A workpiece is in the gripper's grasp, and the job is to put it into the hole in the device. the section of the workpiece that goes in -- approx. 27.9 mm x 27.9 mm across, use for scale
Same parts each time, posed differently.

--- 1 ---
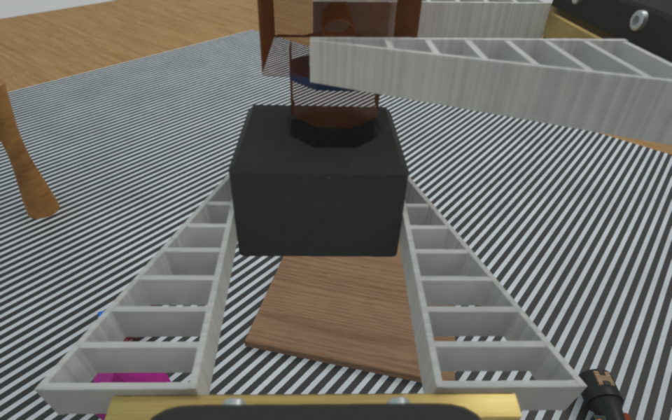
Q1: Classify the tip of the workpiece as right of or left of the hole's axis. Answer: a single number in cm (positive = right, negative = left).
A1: 0.00

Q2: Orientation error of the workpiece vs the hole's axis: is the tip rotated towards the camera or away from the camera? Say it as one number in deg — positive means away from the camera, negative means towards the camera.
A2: 0

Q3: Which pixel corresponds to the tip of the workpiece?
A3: (334, 110)

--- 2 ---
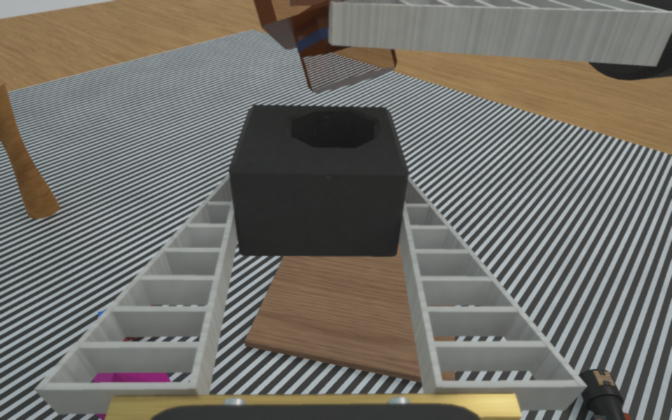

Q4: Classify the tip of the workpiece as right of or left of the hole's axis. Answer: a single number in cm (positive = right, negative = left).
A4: +0.60

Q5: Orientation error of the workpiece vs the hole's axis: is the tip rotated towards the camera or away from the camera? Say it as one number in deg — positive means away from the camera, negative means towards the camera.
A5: -24

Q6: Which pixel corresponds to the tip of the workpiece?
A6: (353, 80)

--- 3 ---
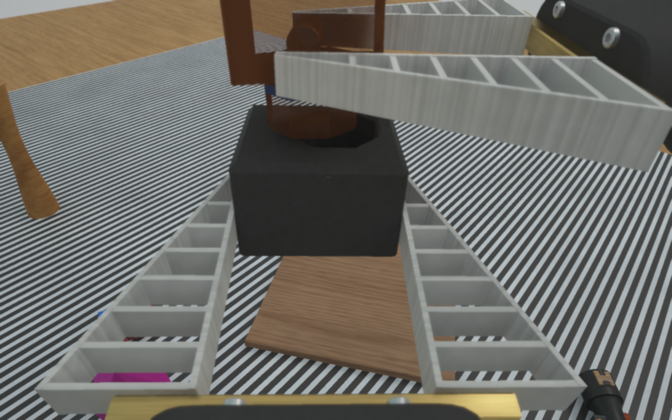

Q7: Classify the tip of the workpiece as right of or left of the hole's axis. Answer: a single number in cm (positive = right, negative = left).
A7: -0.67

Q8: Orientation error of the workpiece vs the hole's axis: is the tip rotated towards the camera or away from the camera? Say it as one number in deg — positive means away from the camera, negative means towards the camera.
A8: -5

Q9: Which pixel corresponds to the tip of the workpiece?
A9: (313, 123)

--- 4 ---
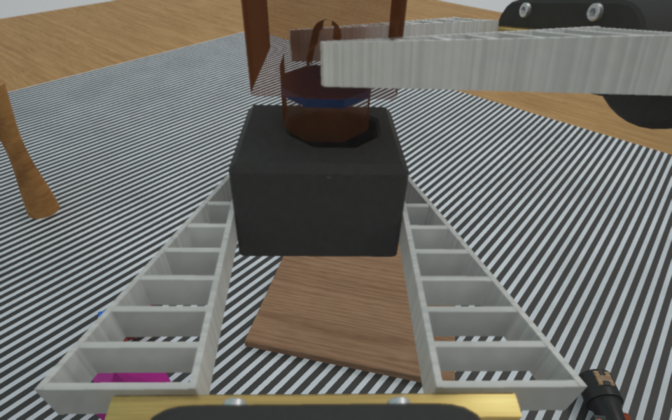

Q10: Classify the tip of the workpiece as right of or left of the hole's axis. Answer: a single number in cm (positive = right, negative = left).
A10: -0.25

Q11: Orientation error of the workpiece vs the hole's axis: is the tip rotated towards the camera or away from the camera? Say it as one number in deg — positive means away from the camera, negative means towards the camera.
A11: +2

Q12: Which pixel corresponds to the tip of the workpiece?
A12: (326, 122)

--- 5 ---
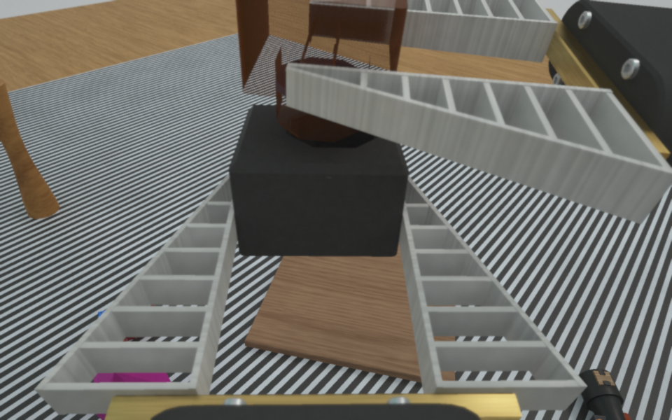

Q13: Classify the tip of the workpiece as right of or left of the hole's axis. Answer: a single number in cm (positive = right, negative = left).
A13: -0.44

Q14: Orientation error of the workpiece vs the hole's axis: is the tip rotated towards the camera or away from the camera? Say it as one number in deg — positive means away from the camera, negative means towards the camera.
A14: +7

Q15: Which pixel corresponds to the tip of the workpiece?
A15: (320, 118)

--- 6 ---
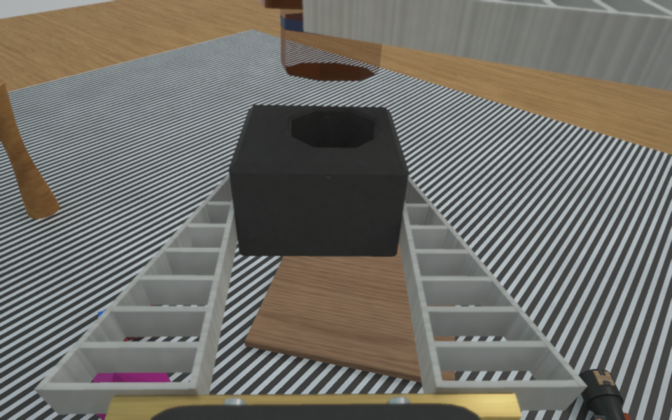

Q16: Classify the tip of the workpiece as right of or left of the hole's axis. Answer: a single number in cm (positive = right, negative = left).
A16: -0.18

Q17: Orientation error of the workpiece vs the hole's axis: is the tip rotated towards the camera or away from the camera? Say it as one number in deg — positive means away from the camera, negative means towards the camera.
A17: -7

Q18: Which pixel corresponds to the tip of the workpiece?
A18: (329, 71)

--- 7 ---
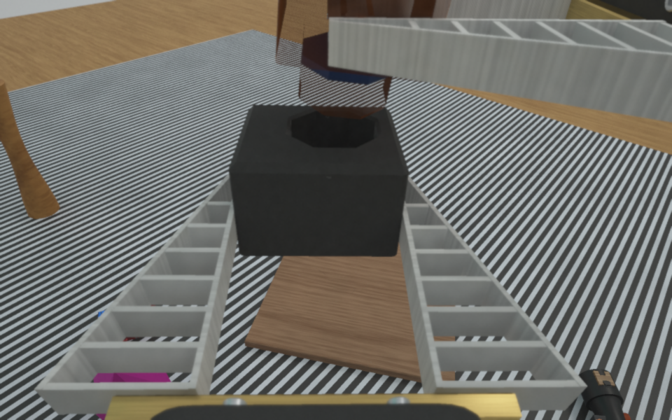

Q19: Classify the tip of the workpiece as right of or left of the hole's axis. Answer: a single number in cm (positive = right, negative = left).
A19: +0.22

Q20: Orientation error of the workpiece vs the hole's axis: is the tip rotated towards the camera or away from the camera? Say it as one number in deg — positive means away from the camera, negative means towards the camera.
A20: +8

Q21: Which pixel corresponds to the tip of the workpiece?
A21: (341, 95)

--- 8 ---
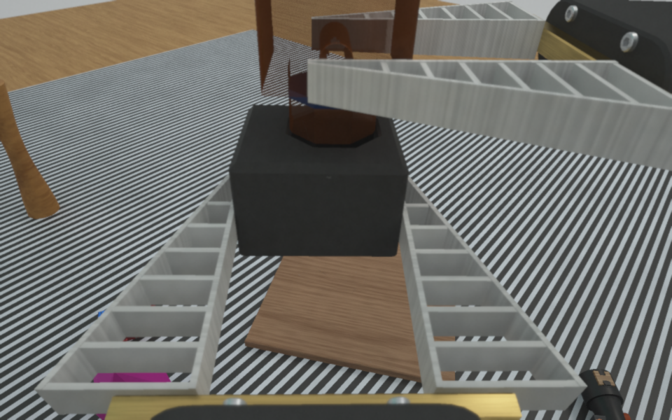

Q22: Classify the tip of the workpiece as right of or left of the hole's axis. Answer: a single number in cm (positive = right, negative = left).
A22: -0.06

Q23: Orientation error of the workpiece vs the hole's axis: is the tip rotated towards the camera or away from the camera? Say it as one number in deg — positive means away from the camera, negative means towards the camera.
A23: 0

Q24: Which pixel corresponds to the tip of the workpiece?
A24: (332, 126)
